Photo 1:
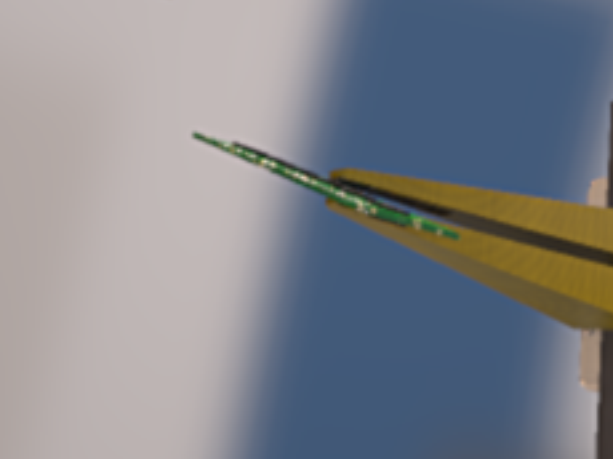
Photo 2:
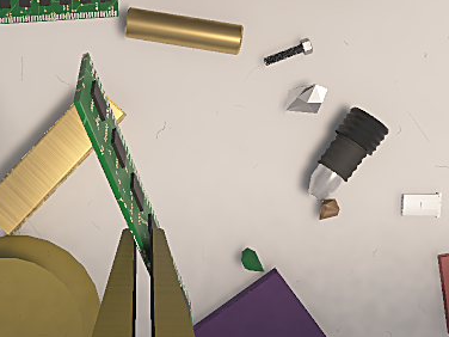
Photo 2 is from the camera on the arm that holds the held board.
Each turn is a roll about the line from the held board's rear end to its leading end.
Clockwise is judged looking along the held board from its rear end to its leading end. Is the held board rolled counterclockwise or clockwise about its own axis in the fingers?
Counterclockwise
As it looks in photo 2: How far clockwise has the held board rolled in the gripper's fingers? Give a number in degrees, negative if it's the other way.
-20
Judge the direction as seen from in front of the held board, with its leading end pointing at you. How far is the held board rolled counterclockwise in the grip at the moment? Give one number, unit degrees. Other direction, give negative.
-20
